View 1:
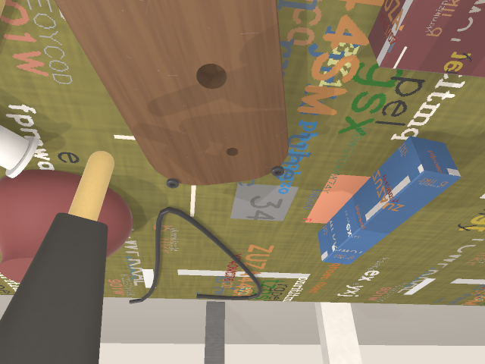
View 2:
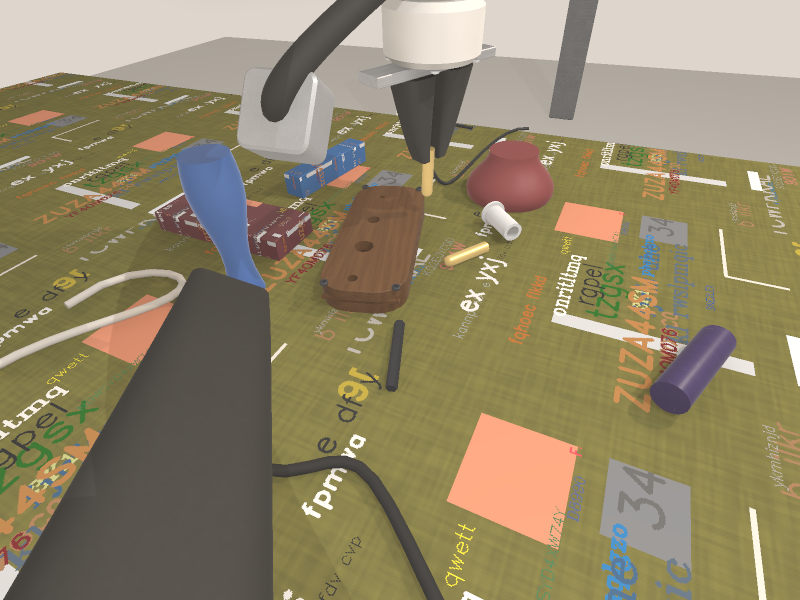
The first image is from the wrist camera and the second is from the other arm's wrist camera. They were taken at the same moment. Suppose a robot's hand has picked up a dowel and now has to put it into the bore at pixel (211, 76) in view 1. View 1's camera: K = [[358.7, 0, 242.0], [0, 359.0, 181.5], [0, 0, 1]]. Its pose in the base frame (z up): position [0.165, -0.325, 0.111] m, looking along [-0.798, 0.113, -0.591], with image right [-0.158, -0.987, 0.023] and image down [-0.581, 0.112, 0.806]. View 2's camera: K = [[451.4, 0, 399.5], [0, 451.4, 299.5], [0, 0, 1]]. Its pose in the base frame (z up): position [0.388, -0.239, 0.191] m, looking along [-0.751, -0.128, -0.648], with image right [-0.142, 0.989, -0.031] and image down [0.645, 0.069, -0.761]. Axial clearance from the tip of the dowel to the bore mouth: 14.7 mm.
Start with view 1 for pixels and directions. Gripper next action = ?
Swing the dowel's tail end 3° right, pivoting on its tip. Shift the dowel 29 mm right and 29 mm towards the camera. Then guide it straight in.
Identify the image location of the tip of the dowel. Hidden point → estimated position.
(104, 154)
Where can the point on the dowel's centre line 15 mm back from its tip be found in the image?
(91, 190)
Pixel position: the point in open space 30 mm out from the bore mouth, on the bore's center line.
(208, 148)
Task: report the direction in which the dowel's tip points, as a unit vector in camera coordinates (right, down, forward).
[0.02, -0.79, 0.61]
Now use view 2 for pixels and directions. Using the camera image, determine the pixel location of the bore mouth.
(373, 219)
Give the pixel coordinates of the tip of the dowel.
(426, 195)
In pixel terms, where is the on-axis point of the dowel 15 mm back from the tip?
(427, 177)
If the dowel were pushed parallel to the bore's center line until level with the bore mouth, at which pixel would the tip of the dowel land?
(426, 213)
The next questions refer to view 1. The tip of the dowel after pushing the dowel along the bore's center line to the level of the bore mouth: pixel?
(112, 122)
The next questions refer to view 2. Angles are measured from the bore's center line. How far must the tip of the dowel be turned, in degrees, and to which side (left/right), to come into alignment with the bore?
2 degrees, right
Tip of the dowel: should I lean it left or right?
Right.
